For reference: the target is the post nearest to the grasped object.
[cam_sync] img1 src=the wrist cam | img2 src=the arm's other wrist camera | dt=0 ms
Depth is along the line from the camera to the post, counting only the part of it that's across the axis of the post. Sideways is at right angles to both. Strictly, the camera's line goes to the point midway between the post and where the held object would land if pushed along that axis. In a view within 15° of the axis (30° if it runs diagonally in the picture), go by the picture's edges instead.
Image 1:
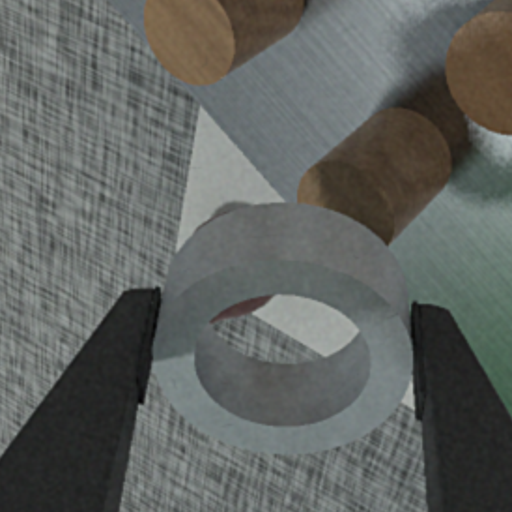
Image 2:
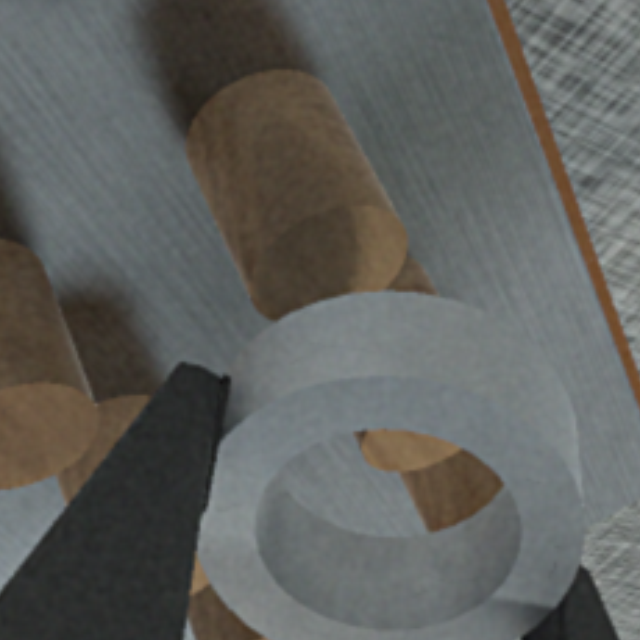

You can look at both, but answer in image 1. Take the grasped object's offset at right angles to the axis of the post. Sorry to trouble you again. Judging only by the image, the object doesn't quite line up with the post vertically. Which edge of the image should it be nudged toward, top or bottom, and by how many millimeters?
Top, 4.0 mm
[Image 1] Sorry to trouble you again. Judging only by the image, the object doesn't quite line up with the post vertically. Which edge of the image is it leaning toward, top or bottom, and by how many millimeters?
Bottom, 4.0 mm
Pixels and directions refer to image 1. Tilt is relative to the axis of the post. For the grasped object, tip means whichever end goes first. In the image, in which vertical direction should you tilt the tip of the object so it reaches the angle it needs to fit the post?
Down
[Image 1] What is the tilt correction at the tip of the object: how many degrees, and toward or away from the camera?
16° toward the camera
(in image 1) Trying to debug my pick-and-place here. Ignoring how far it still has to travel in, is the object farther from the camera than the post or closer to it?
Closer
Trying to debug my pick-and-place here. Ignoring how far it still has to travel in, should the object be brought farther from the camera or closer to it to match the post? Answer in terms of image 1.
Farther
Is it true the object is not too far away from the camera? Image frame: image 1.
Yes
